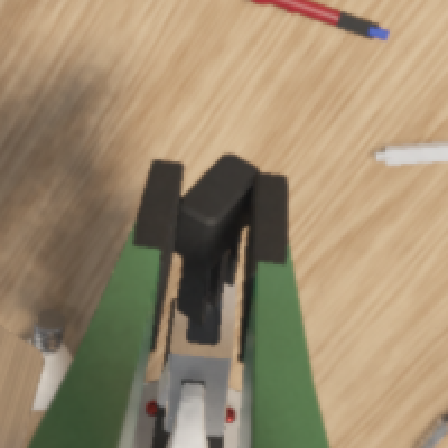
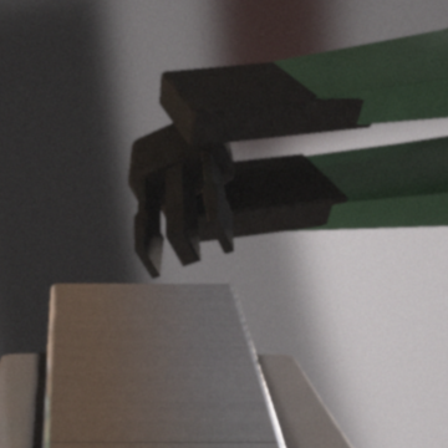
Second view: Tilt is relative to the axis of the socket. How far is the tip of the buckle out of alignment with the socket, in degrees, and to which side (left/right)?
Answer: 7 degrees, left
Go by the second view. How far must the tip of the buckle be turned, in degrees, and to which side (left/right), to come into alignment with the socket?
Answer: 7 degrees, right
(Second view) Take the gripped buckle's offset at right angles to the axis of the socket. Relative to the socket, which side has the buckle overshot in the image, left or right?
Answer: Right
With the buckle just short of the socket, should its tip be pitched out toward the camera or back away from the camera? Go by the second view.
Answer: Back away from the camera
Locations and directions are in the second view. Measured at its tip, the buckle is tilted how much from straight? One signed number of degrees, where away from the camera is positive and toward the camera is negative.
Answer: -3°
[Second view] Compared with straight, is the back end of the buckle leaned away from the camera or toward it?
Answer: Away from the camera
